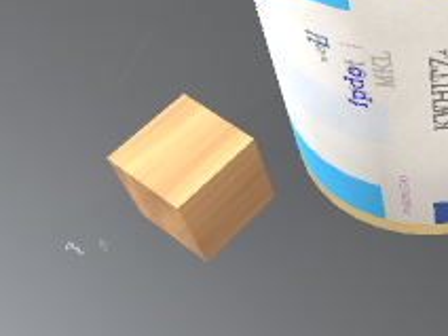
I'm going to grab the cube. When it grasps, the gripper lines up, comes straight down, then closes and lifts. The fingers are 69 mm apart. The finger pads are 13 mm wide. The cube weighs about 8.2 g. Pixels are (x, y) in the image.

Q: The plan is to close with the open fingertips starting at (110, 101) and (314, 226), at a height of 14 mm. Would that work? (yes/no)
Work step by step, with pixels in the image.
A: Way in: clear.
The fingers overlap it by 10 mm from their tips.
Width at the pads: 23 mm
Once gripped, the pads press on it head-on.
Weight: about 8.2 g
Center of mass: (195, 178), 5 mm horizontally from the middle of where it's gripped
The pads can hold that.
Answer: yes
